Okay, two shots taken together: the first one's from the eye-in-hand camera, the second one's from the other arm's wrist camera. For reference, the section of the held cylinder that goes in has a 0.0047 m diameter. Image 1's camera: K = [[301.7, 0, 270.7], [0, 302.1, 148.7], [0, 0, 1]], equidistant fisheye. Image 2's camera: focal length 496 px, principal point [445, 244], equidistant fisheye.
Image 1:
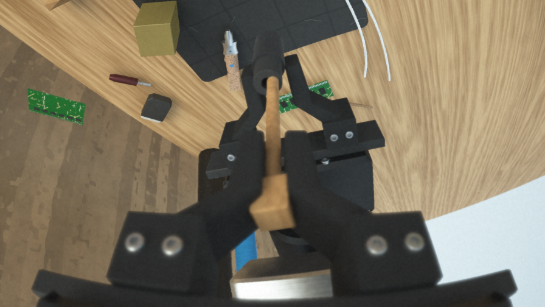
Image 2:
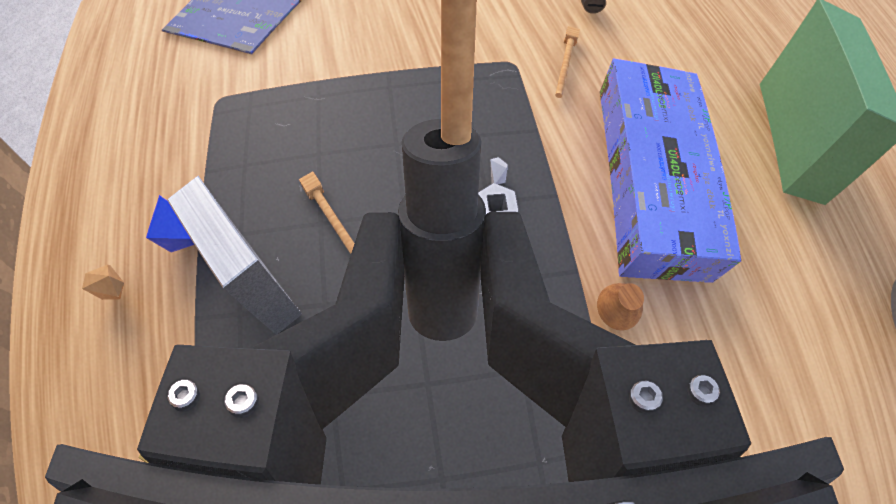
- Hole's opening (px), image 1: [267, 83]
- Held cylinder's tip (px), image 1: [272, 81]
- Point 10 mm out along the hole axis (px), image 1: [267, 95]
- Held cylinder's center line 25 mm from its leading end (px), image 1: [273, 115]
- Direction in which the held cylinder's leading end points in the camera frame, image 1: [0.00, -0.66, 0.75]
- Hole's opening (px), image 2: [441, 138]
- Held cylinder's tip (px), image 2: [456, 136]
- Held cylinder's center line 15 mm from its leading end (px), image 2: [457, 49]
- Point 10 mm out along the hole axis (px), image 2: [441, 83]
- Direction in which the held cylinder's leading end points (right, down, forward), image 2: [-0.01, 0.68, 0.73]
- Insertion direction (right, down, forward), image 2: [0.00, 0.68, 0.73]
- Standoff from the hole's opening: 0 mm
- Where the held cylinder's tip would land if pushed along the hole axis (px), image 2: [456, 137]
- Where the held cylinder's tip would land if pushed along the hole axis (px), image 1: [272, 81]

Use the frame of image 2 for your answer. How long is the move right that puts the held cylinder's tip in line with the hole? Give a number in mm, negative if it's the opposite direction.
-2

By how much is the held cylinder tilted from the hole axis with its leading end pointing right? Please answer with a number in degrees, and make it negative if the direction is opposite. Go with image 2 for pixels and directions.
0

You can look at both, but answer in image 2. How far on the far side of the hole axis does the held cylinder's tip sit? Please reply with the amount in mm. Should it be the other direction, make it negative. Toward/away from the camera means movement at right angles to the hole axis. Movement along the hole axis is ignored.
0

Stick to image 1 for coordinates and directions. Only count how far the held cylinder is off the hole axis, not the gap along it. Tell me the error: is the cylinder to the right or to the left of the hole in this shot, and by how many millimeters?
To the right, 2 millimeters

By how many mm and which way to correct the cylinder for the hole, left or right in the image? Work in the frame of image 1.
2 mm left

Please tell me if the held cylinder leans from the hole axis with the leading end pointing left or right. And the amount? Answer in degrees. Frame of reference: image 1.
0°
